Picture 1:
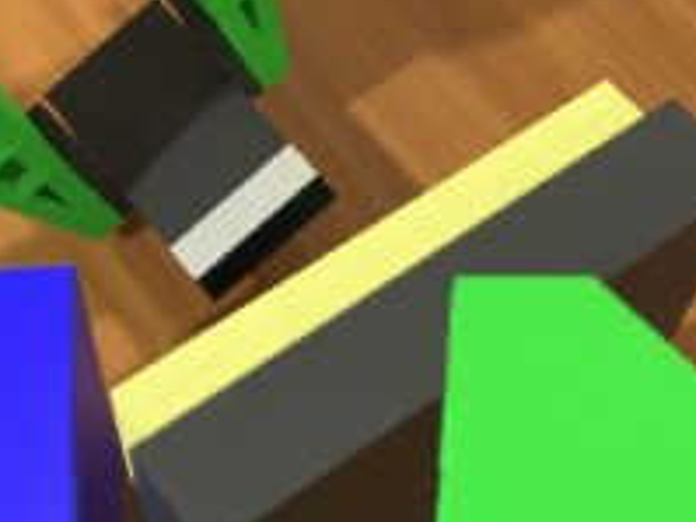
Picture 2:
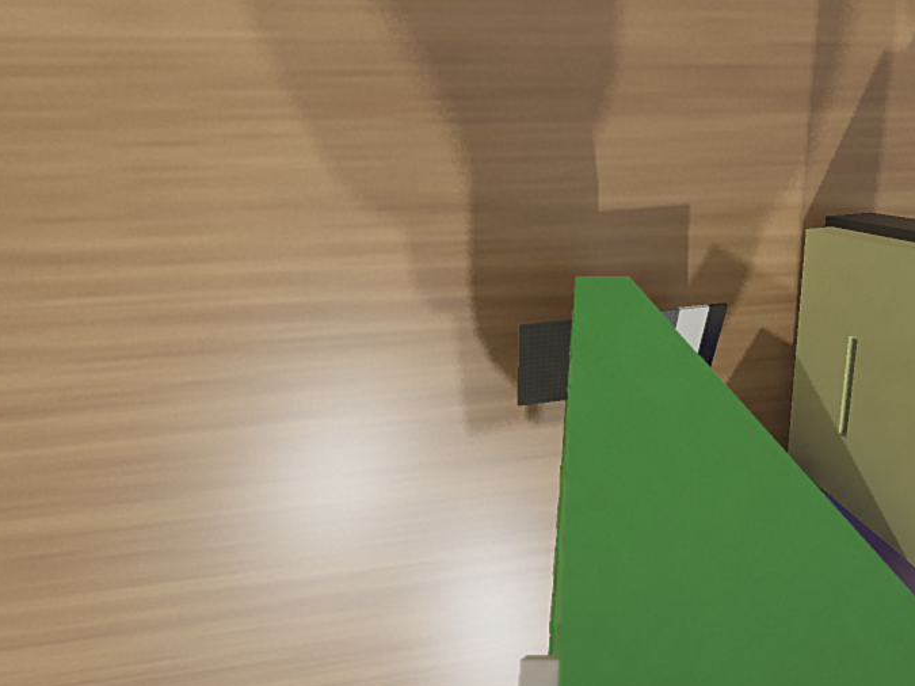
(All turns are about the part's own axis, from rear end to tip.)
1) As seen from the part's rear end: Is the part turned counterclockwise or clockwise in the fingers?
counterclockwise
